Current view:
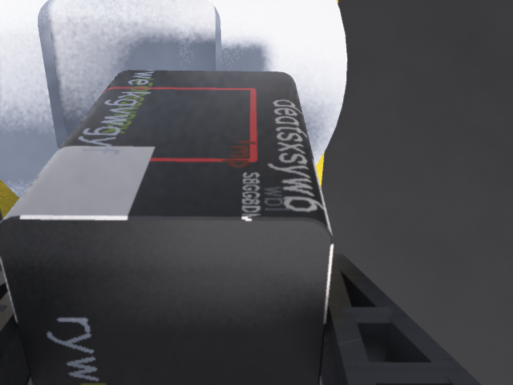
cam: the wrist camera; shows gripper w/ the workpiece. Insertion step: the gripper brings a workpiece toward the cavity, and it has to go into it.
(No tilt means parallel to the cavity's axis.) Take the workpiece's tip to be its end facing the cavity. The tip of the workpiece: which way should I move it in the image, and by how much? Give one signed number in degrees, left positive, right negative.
9°
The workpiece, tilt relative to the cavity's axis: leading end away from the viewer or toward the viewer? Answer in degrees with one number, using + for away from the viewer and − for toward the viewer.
0
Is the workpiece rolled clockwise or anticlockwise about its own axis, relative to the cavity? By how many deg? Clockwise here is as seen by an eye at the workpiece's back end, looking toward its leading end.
anticlockwise, 1°
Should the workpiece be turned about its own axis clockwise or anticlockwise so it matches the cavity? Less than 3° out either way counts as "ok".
ok
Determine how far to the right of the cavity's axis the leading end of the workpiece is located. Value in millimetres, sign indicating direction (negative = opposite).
17.5
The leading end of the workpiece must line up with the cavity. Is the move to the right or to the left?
left
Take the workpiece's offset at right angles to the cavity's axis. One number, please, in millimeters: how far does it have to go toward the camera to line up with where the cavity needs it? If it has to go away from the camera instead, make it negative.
+8.2 mm
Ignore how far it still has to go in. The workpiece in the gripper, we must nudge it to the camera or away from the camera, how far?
To the camera, 8.2 mm.
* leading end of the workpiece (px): [207, 154]
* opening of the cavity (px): [136, 85]
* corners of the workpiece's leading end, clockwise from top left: [111, 69], [296, 71], [289, 227], [130, 226]
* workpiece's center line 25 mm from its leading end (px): [198, 203]
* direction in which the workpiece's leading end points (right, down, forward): [-0.01, -0.47, 0.88]
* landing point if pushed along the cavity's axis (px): [196, 107]
